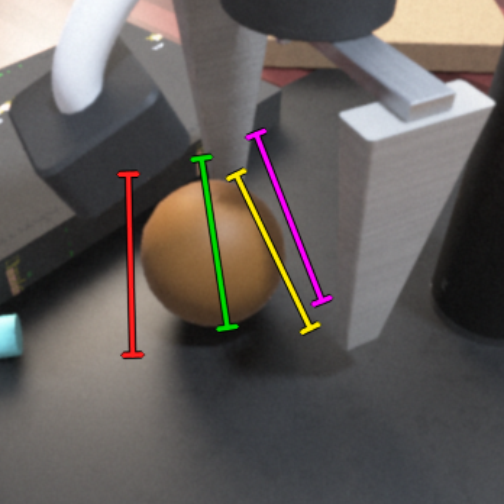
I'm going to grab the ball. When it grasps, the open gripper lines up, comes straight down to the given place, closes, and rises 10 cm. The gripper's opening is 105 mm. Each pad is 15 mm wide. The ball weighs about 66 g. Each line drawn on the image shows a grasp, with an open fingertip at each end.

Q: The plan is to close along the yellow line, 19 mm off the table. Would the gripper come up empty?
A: Yes
